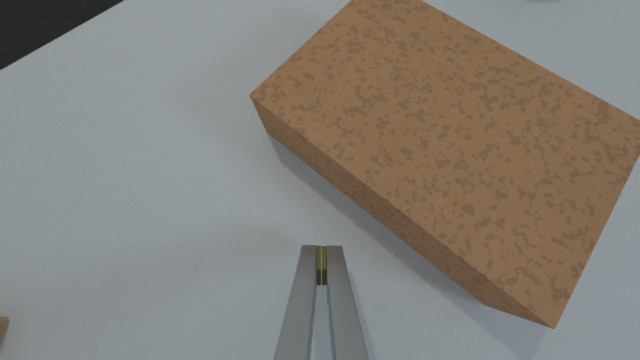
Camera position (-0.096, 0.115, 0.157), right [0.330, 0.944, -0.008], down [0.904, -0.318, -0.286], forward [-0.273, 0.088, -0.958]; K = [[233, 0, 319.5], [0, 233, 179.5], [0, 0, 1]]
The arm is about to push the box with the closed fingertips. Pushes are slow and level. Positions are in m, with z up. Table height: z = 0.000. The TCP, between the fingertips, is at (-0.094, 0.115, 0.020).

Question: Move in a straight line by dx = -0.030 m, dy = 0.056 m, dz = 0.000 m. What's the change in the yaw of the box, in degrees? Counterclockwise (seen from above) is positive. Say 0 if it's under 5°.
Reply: 0

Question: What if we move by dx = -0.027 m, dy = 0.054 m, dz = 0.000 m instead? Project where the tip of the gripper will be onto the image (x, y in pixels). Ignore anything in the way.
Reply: (389, 180)

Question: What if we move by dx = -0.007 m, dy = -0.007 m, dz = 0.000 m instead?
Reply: (306, 245)

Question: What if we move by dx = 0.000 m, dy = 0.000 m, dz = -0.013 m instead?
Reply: (322, 253)

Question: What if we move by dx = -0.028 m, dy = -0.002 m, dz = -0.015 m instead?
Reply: (305, 212)

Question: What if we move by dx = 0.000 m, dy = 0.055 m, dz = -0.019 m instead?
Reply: (400, 225)

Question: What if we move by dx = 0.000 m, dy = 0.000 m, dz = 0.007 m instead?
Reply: (321, 253)

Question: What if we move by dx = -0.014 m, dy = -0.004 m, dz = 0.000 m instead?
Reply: (307, 231)
